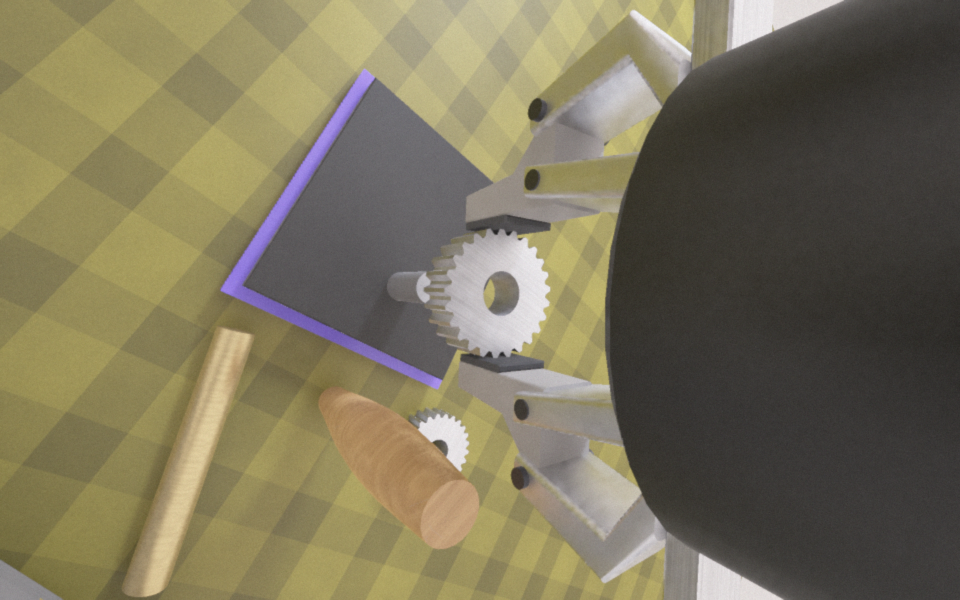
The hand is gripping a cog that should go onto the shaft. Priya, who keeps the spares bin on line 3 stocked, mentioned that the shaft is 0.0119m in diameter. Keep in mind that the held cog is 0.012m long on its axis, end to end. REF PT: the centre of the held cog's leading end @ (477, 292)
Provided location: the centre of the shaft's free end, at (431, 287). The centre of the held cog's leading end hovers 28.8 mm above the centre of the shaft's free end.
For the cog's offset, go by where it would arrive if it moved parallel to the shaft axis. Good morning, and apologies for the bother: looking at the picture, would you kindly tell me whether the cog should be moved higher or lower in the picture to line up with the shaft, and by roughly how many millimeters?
Higher, by 1 mm
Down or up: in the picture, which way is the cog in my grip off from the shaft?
down
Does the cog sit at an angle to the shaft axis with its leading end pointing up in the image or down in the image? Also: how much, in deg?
1 degree down
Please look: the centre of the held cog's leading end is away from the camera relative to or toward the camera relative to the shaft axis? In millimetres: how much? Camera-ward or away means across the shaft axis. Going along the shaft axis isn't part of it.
1 mm away
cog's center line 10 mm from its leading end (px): (497, 293)
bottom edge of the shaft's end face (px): (430, 304)
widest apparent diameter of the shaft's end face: 33 px
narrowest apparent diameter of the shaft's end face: 29 px
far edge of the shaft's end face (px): (446, 288)
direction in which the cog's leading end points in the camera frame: [-0.56, -0.03, 0.83]
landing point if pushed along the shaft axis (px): (432, 290)
